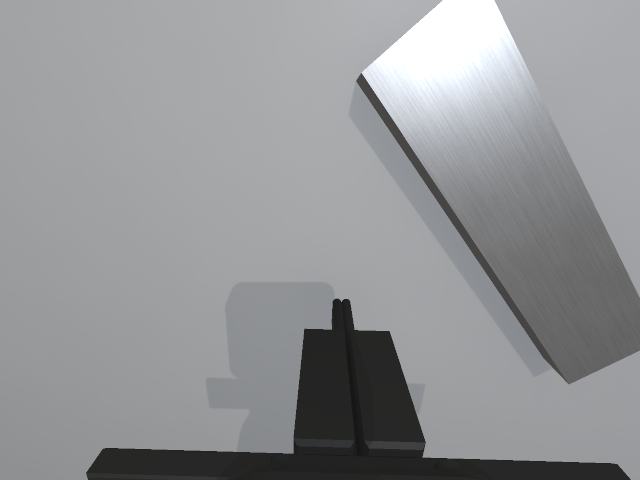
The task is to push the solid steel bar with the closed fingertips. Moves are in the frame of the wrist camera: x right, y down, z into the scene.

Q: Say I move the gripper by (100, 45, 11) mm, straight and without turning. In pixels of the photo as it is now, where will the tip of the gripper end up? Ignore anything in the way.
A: (539, 396)

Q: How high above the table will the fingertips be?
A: 15 mm

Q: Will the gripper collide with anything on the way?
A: No.
